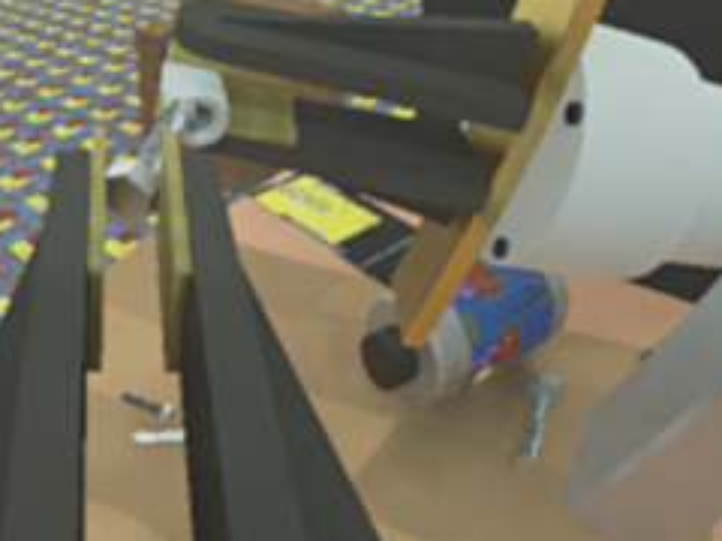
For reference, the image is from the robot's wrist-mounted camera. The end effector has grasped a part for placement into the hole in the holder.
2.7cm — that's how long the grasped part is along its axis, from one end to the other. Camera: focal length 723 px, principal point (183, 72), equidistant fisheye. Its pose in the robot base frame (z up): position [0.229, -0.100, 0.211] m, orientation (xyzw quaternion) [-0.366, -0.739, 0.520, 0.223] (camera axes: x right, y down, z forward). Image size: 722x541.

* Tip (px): (182, 109)
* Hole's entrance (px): (198, 121)
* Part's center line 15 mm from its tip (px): (153, 156)
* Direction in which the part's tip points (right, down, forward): [0.29, -0.44, 0.85]
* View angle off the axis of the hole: 34°
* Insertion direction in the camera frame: [-0.07, -0.49, 0.87]
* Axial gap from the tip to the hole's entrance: 1.0 mm
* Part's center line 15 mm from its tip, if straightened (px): (189, 161)
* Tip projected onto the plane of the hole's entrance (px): (181, 106)

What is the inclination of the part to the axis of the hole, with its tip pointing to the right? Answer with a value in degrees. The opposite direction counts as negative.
21

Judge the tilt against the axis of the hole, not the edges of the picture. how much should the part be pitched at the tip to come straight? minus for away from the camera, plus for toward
+5°

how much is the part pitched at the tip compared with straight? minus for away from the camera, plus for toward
-5°

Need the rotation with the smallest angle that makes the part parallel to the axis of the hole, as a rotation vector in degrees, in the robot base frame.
[0, 4, 21]

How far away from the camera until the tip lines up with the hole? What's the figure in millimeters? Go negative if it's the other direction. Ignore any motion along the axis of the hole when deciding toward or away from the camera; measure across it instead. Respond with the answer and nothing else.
3.5

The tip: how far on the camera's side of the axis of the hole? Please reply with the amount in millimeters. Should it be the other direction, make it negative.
3.5

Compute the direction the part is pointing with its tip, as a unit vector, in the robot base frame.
[-0.92, -0.37, 0.09]
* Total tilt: 21°
